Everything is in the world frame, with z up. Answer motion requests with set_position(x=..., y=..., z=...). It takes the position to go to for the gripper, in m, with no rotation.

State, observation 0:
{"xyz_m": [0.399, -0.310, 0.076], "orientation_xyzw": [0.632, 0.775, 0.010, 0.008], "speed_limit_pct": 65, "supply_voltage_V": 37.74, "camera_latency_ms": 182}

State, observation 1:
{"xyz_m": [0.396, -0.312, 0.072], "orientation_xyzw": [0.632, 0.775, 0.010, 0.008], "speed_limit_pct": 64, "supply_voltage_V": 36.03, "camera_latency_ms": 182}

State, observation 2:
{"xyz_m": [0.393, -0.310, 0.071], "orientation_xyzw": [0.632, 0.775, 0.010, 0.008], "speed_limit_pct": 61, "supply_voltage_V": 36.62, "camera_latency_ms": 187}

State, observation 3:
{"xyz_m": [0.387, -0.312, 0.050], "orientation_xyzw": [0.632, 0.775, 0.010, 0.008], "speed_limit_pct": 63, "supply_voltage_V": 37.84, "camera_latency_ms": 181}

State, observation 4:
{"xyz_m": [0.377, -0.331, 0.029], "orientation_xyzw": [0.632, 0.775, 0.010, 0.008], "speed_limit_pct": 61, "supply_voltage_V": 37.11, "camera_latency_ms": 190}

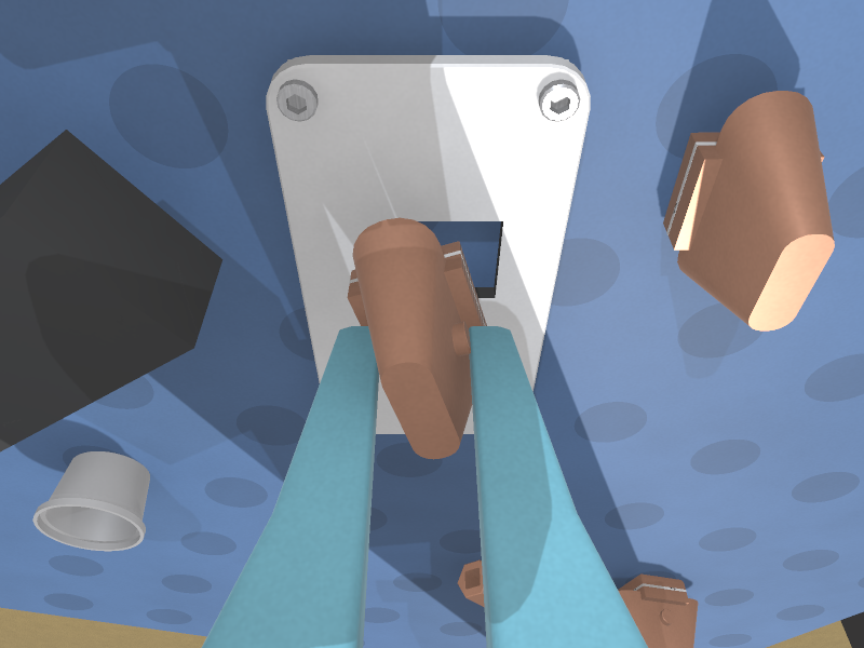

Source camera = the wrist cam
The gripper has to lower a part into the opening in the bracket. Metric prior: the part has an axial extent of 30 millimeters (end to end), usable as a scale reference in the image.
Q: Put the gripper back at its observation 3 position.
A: set_position(x=0.387, y=-0.312, z=0.050)

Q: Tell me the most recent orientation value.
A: [0.632, 0.775, 0.010, 0.008]

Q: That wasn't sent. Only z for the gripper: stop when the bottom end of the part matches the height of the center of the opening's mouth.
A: set_position(x=0.377, y=-0.331, z=0.017)
